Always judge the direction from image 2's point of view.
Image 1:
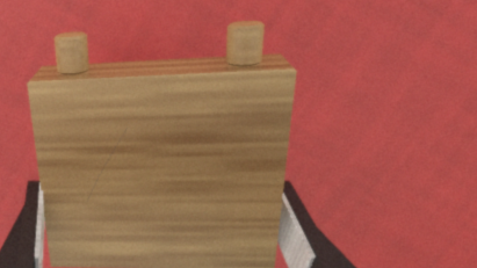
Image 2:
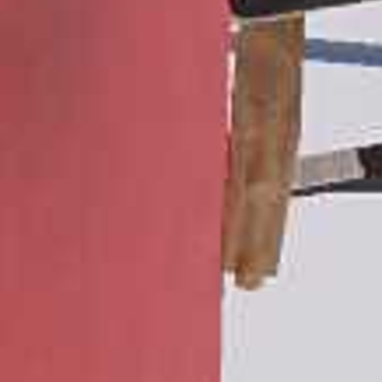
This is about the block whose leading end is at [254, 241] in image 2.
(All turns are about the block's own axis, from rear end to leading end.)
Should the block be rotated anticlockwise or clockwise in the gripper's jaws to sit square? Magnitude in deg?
Anticlockwise, 9 degrees
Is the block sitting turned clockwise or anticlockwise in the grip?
Clockwise
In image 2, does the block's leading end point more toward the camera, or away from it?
Toward
